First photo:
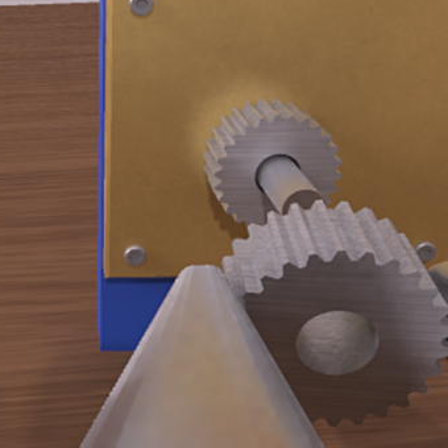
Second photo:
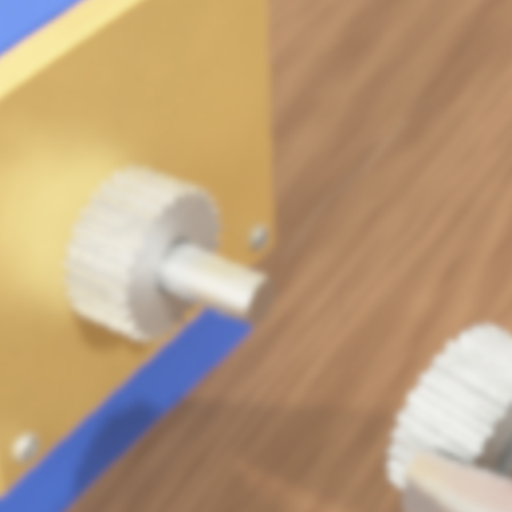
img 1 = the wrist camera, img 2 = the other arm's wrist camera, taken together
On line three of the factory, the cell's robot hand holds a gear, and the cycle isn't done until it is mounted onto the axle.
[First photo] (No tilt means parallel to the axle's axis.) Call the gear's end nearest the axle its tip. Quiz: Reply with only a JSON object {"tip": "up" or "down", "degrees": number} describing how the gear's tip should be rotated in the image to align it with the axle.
{"tip": "down", "degrees": 5}
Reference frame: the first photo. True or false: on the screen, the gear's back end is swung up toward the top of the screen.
False
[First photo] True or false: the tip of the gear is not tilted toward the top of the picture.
False
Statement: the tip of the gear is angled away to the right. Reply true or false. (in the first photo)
true
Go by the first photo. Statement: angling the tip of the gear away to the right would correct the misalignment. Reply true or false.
false
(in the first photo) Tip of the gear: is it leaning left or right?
Right.
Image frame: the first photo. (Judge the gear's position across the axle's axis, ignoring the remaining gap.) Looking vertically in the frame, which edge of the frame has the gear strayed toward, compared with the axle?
The top edge
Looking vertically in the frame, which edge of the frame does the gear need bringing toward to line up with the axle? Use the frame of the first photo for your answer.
The bottom edge
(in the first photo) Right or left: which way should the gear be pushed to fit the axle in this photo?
It should be pushed to the right.
